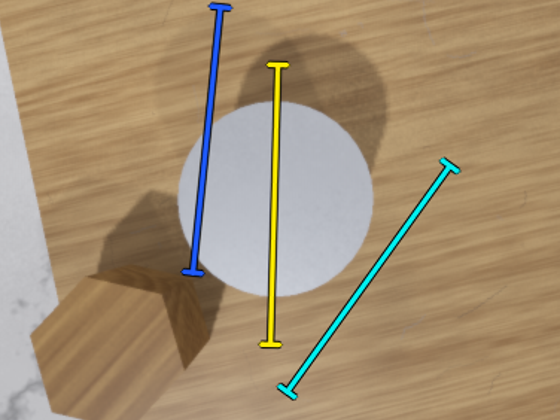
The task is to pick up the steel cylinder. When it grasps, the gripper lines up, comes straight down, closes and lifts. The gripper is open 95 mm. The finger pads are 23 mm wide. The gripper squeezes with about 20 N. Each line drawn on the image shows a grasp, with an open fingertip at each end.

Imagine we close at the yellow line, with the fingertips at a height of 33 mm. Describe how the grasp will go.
It's held firmly, and lifts cleanly.
